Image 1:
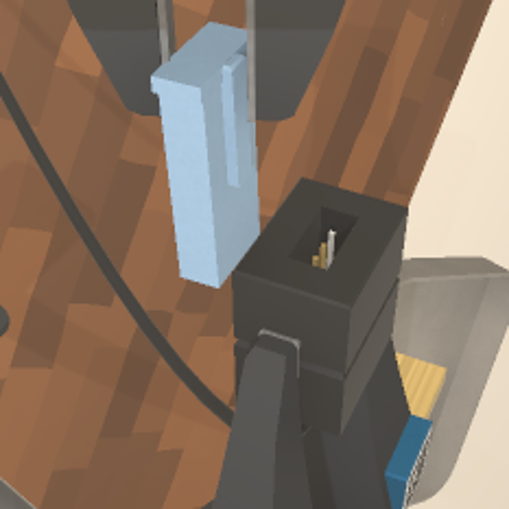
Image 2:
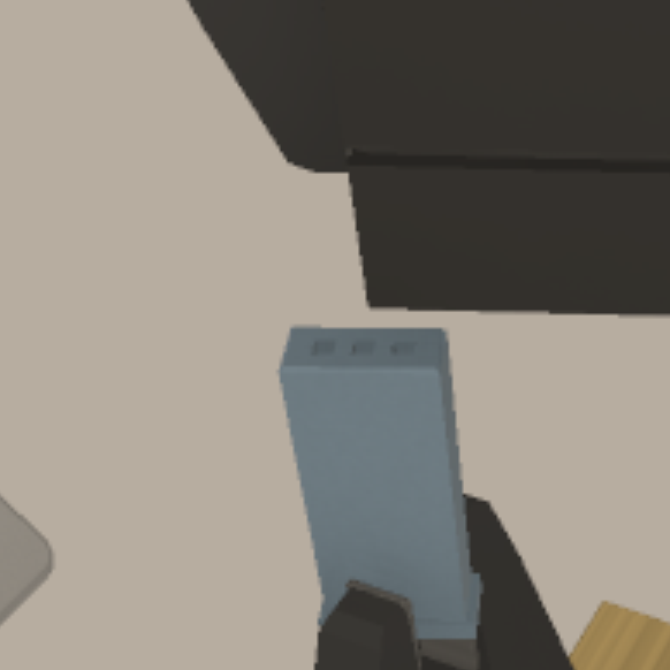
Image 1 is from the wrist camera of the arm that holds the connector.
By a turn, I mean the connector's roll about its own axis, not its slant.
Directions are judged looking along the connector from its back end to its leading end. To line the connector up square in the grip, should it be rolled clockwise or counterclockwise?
Counterclockwise

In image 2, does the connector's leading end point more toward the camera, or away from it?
Toward

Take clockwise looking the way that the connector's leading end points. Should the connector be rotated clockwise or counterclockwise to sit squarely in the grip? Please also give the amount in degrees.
23° counterclockwise

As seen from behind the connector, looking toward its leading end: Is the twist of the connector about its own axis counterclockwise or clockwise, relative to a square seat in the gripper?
Clockwise
